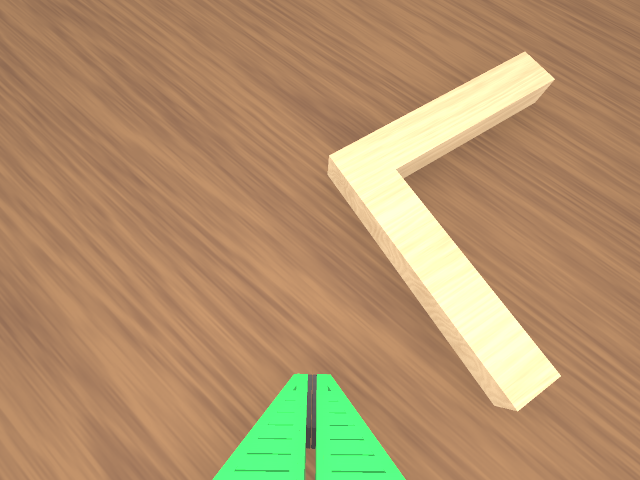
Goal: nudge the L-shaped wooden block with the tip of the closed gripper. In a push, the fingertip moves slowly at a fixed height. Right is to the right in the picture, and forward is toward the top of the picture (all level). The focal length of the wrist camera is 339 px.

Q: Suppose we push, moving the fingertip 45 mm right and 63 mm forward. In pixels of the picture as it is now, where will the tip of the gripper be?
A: (424, 216)

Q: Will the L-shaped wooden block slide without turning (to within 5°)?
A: Yes.
